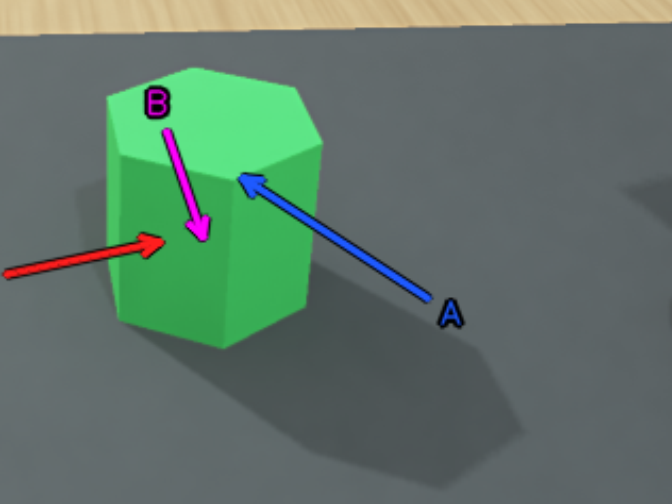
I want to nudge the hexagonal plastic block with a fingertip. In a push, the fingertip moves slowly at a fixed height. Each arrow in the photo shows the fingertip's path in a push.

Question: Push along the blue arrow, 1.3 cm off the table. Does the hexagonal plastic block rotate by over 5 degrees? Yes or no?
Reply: Yes

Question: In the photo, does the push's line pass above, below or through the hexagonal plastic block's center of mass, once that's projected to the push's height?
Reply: Above it

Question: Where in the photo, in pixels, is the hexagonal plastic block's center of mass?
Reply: (207, 203)
